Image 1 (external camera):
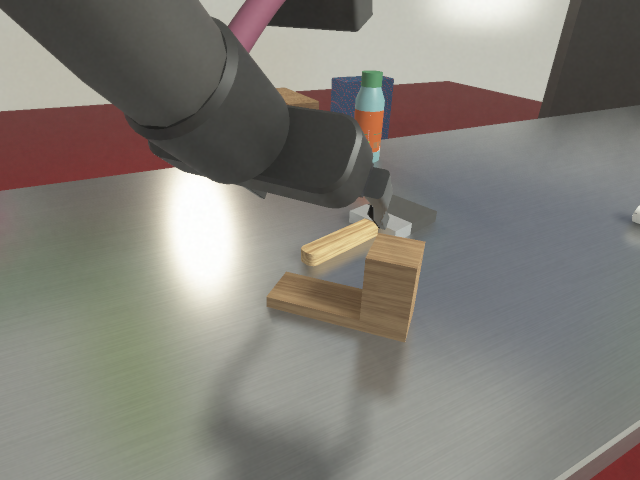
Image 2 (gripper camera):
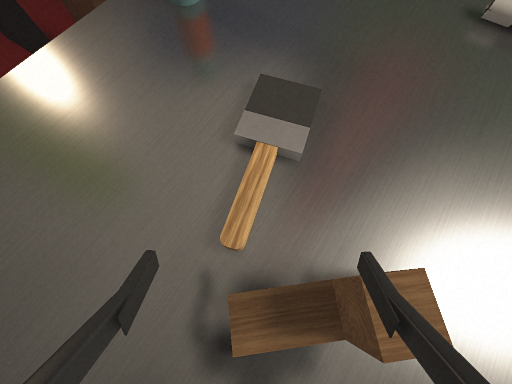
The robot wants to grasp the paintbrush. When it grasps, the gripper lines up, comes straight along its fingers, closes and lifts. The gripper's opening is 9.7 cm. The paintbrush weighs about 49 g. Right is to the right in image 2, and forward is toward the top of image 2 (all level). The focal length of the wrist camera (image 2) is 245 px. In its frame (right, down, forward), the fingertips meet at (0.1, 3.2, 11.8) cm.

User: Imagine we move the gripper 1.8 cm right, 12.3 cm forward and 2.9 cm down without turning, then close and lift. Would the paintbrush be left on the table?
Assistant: Yes.

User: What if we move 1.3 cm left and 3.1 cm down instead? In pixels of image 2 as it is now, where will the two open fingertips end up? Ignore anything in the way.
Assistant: (155, 263) and (316, 264)

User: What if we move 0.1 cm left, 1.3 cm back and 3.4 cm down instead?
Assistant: (175, 287) and (339, 288)

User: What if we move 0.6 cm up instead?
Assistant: (152, 256) and (364, 258)

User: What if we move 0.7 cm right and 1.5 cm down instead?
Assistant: (180, 261) and (360, 262)
